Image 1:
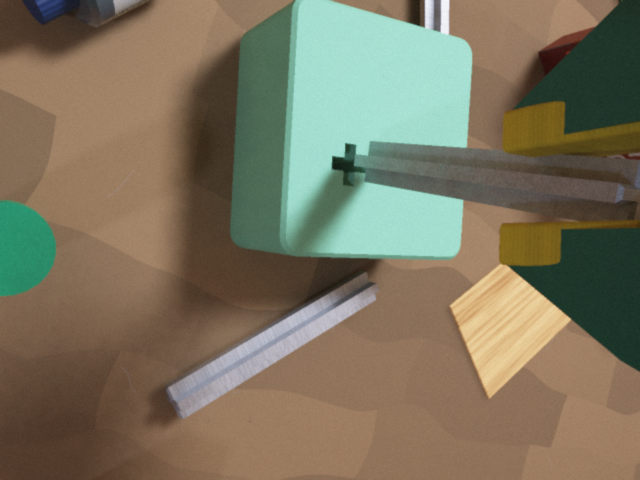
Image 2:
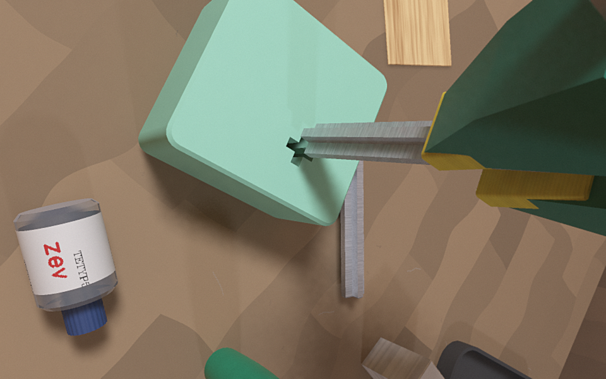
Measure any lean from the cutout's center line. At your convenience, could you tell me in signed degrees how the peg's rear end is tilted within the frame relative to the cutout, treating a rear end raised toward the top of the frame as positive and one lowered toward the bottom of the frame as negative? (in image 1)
-7.6°
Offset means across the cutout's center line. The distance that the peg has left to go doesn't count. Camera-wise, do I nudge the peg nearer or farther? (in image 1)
nearer
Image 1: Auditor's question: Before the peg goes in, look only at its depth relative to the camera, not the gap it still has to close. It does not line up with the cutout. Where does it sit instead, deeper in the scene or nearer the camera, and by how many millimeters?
Deeper in the scene, 3 mm
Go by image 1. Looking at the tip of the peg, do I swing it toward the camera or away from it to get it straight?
Toward
